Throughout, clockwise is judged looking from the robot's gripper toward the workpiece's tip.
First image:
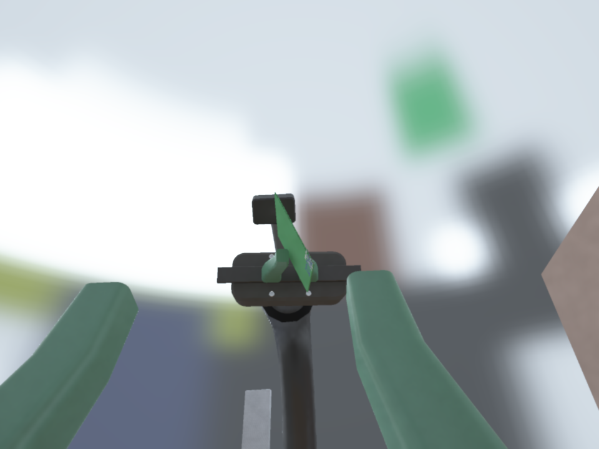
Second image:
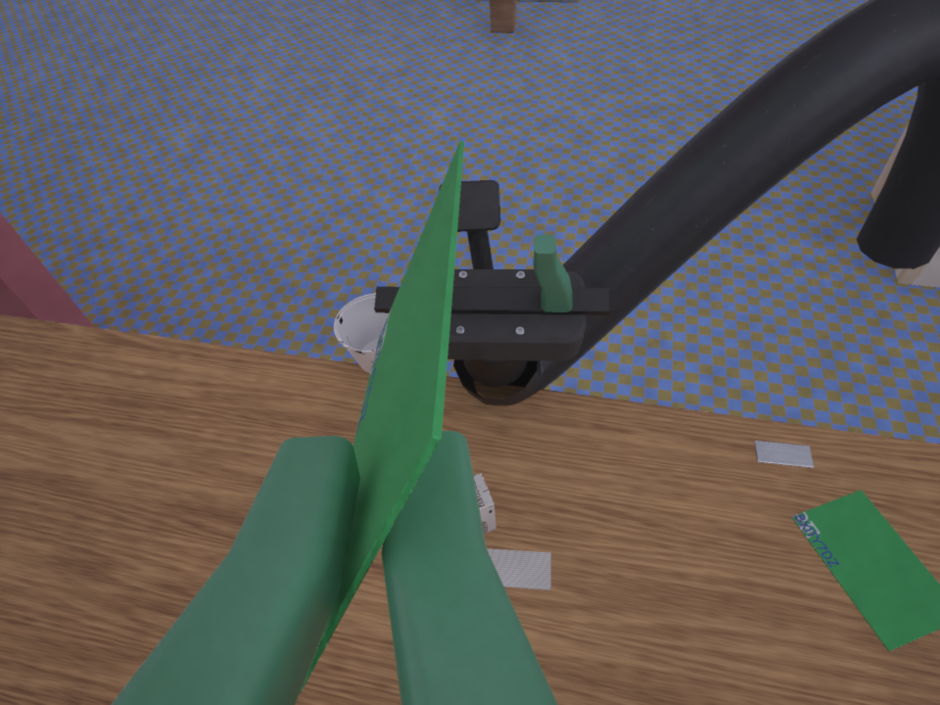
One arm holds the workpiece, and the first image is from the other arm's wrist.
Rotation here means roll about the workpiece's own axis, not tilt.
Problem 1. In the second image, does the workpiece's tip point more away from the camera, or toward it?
Away

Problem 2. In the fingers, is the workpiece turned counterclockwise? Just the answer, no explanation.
No
